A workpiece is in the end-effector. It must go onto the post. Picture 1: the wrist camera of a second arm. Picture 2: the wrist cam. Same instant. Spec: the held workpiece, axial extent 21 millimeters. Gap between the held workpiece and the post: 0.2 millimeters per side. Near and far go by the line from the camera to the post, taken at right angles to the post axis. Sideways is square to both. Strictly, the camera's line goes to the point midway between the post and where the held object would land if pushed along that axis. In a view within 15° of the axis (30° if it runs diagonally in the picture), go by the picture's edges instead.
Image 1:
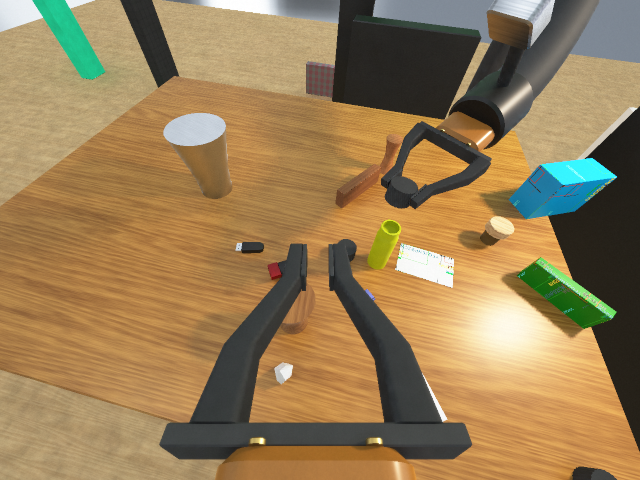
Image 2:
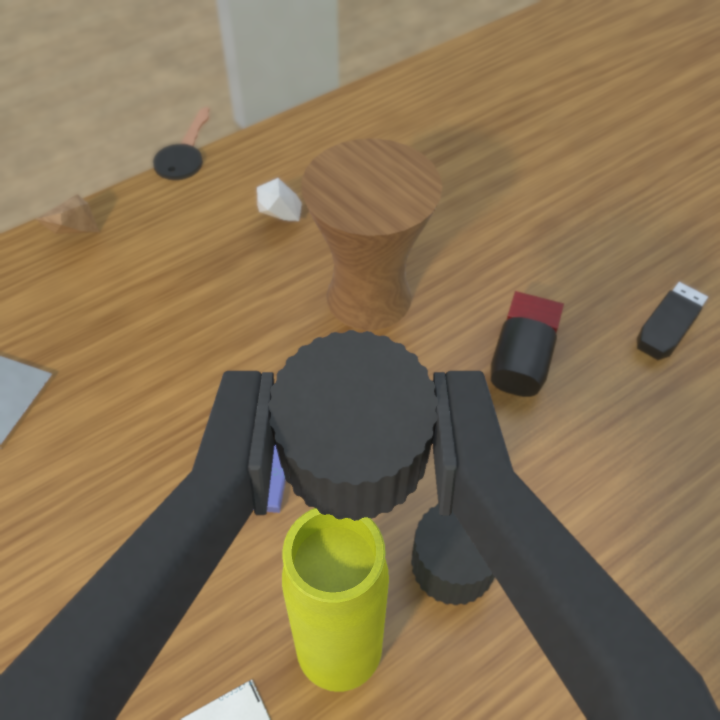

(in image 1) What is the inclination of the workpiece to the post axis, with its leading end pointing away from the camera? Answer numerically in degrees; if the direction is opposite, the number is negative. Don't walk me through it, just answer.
-7
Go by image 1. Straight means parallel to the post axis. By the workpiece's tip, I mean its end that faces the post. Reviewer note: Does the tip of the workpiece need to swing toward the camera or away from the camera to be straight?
The tip needs to swing 7° away from the camera.
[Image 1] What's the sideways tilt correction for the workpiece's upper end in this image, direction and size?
Left, 3°
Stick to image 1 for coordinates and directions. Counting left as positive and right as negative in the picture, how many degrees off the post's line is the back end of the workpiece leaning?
-3°
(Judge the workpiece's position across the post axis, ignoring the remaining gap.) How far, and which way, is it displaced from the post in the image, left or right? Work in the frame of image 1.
5.9 mm left
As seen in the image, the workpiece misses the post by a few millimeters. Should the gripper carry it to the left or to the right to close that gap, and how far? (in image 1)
To the right, 5.9 mm
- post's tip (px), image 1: (391, 227)
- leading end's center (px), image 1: (397, 199)
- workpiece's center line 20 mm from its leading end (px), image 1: (404, 185)
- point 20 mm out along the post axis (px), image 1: (395, 217)
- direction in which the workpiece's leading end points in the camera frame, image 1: [-0.14, 0.64, 0.75]
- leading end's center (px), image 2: (354, 447)
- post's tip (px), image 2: (333, 550)
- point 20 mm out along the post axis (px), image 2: (332, 518)
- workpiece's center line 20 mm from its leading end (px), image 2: (353, 406)
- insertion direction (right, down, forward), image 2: [-0.01, 0.58, 0.82]
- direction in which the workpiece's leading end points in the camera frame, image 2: [0.00, 0.47, 0.88]
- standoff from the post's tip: 48.3 mm
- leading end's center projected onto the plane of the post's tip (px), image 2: (354, 539)
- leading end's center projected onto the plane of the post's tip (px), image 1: (386, 225)
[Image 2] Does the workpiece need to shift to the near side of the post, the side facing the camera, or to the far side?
near
